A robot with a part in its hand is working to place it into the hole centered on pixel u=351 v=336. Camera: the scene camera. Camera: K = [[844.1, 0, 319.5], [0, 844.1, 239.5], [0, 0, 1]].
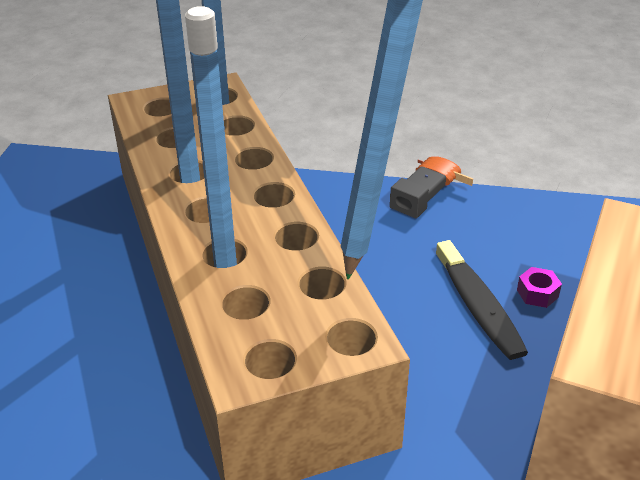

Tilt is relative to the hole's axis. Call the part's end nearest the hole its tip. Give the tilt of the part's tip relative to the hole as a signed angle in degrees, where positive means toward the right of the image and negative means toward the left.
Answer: -8°
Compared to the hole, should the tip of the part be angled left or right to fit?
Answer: Right.
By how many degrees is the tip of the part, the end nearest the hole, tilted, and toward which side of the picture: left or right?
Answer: 8° to the left
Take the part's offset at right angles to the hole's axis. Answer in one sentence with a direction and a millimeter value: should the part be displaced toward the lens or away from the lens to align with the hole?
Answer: It should be displaced 14.6 mm toward the lens.
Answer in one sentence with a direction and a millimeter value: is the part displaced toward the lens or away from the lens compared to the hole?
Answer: It is displaced 14.6 mm away from the lens.
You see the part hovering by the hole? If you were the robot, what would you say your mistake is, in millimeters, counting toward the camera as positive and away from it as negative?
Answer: -14.6 mm
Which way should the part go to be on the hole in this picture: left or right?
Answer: right
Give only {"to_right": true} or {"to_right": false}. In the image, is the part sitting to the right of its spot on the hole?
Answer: {"to_right": false}
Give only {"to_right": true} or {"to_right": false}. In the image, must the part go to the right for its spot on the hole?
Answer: {"to_right": true}
